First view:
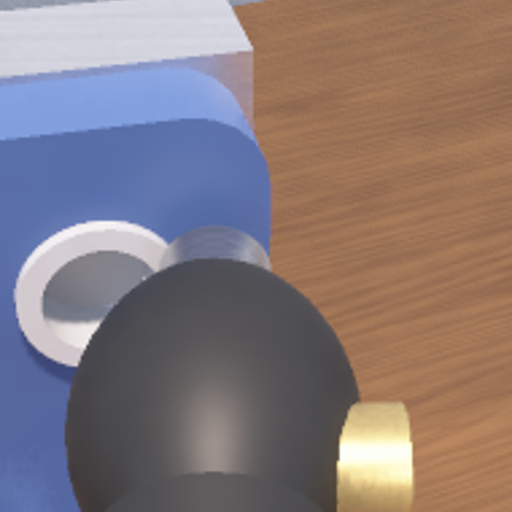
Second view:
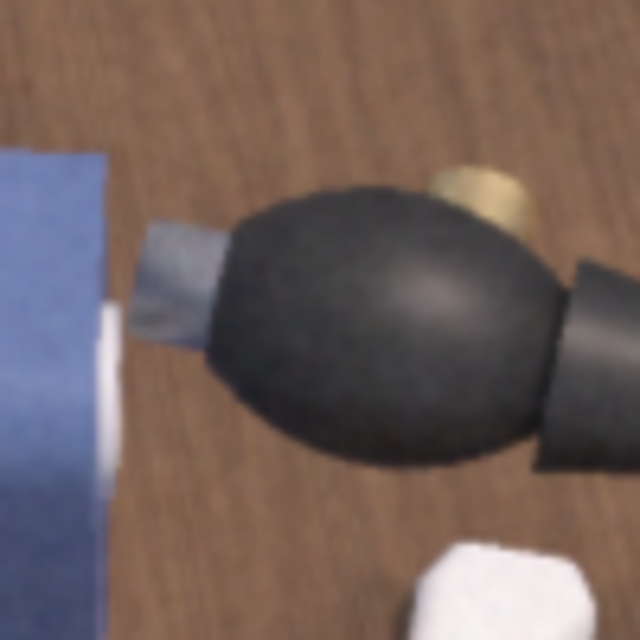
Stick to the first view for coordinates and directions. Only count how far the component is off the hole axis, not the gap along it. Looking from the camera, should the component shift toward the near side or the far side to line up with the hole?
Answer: Far side
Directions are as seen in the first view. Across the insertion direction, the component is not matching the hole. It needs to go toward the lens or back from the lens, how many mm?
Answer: Back from the lens, 1.1 mm.
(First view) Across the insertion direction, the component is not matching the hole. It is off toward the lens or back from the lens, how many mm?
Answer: Toward the lens, 1.1 mm.
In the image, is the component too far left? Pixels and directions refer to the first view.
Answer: No
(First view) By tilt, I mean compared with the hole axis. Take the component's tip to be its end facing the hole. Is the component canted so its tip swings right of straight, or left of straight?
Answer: Right
